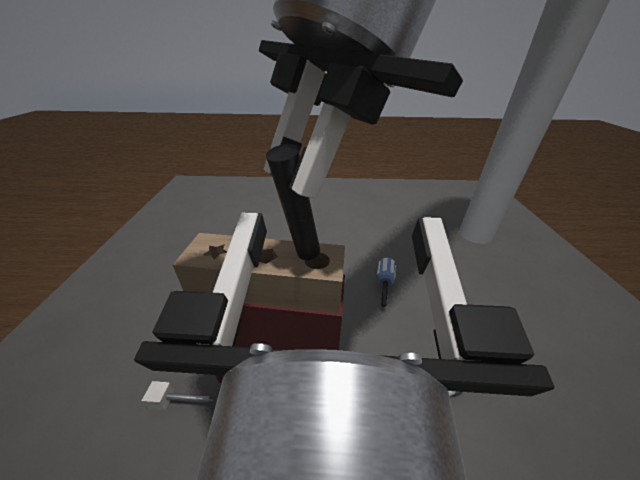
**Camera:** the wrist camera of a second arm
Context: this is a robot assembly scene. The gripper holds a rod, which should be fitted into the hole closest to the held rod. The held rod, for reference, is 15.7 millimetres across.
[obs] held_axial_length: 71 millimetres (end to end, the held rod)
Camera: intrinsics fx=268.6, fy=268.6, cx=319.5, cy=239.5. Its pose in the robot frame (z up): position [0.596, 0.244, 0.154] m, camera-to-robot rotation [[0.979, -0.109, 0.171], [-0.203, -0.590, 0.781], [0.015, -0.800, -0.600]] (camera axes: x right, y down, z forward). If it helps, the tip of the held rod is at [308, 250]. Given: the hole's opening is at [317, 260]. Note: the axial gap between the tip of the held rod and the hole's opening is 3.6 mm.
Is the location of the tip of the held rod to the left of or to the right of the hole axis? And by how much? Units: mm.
left, 5.6 mm
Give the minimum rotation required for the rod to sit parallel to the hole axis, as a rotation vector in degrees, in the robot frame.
[-8, 11, 0]
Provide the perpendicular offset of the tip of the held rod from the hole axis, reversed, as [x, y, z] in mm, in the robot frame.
[4.5, -6.3, 0.0]
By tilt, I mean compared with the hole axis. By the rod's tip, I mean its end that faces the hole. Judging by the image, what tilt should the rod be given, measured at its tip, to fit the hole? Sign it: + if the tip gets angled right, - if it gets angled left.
-9°
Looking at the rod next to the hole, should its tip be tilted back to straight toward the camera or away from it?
Its tip should be tilted back toward the camera.
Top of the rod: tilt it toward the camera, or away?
Away
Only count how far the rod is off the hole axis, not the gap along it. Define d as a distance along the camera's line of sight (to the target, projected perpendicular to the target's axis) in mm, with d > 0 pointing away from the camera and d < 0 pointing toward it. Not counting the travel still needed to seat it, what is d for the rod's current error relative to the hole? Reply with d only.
5.4
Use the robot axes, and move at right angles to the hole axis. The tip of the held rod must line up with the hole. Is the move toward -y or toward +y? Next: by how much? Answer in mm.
-y, 6.3 mm
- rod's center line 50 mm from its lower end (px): [292, 189]
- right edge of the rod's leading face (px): [320, 249]
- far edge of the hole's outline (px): [316, 252]
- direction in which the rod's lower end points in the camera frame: [0.14, 0.68, 0.72]
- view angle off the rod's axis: 42 degrees
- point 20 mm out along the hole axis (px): [317, 235]
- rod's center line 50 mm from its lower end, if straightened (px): [307, 180]
